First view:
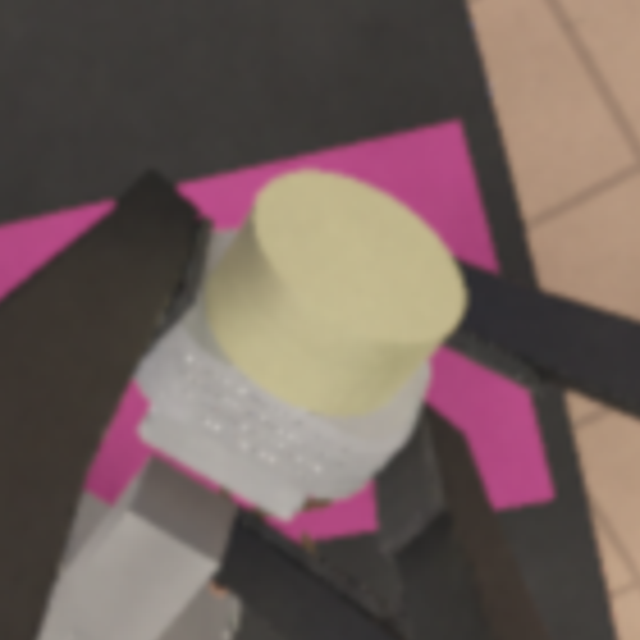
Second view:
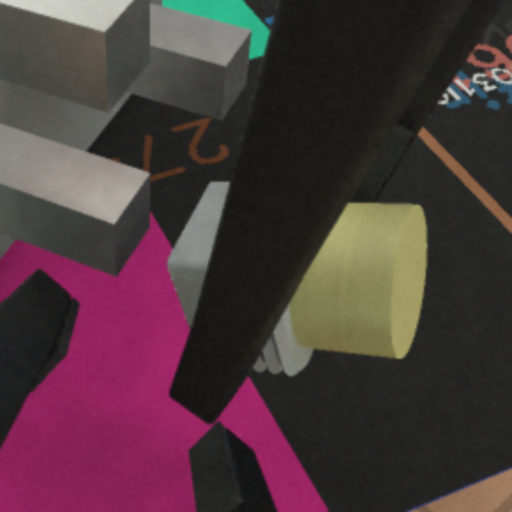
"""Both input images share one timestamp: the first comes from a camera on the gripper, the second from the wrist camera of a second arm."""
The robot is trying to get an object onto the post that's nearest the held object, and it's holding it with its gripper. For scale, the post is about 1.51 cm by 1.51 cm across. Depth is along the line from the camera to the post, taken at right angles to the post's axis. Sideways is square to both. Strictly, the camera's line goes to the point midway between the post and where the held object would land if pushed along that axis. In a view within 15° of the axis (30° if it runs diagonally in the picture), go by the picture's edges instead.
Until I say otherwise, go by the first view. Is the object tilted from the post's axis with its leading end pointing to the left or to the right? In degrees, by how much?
right, 1 degree
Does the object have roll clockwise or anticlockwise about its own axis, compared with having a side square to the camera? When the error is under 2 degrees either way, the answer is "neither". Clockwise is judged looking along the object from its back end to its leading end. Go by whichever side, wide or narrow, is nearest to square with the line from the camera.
anticlockwise
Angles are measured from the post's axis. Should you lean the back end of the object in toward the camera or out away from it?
away
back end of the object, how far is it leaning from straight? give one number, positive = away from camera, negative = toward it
-19°
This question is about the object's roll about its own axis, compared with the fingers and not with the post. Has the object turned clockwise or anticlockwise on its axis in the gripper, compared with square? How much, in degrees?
anticlockwise, 1 degree
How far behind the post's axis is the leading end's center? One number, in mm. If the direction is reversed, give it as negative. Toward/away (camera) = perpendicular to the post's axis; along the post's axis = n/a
4.7
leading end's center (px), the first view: [242, 418]
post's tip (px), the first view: [184, 507]
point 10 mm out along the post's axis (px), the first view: [219, 463]
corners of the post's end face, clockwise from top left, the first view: [153, 452], [238, 505], [218, 565], [127, 510]
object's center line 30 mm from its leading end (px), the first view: [331, 296]
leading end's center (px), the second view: [204, 266]
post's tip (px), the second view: [133, 225]
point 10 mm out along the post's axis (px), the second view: [179, 242]
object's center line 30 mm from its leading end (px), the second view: [358, 277]
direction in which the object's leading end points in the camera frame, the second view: [-0.87, -0.07, 0.49]
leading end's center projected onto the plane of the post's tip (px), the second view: [134, 241]
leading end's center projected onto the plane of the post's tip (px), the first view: [189, 487]
